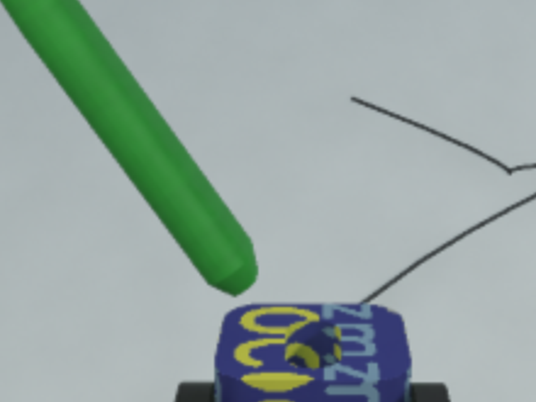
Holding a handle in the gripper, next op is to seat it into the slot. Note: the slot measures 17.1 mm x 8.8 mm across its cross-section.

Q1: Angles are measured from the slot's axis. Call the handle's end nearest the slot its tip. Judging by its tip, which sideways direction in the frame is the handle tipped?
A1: Right

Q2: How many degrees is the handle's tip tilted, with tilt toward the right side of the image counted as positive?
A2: 34°

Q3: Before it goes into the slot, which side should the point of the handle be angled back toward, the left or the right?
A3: It should be angled back toward the left.

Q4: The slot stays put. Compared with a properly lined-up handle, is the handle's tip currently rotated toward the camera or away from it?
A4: The tip is rotated 5° toward the camera.

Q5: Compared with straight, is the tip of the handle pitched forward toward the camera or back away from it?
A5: The tip is pitched forward toward the camera.

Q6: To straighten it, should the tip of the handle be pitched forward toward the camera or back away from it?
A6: The tip should be pitched back away from the camera.

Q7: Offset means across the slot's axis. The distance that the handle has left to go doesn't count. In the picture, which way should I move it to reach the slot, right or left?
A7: right

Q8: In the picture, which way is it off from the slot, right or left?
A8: left
